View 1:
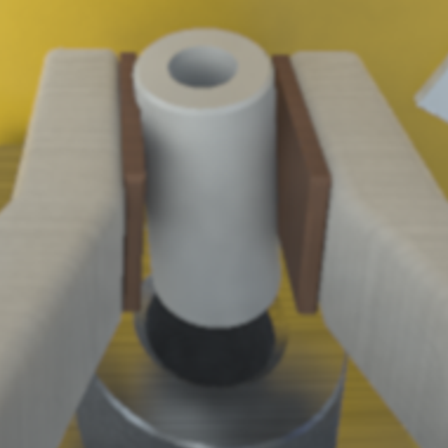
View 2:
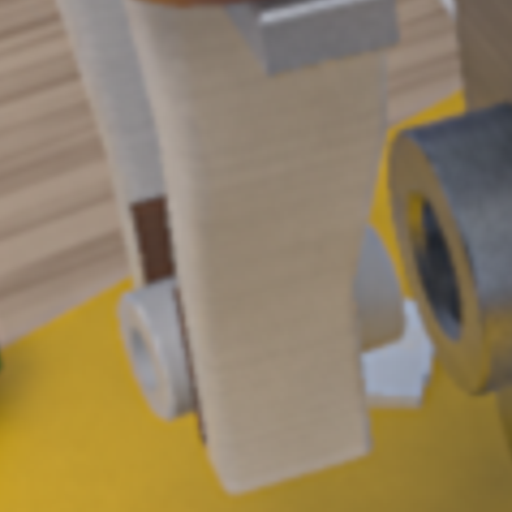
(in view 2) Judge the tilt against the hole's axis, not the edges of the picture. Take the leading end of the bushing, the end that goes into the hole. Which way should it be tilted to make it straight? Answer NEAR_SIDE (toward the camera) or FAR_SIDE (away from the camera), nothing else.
NEAR_SIDE
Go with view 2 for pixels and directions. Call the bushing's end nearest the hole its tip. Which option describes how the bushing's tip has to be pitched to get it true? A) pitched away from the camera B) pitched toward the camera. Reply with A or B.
B
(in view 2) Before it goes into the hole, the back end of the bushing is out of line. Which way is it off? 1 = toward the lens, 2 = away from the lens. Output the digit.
1
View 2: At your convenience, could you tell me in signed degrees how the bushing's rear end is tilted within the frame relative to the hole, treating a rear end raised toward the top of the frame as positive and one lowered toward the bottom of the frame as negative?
-3°
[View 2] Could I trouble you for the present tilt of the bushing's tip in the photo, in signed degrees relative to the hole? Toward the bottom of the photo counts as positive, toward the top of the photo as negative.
-3°
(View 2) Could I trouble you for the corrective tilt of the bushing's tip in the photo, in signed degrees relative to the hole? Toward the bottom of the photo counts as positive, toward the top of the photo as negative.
+3°
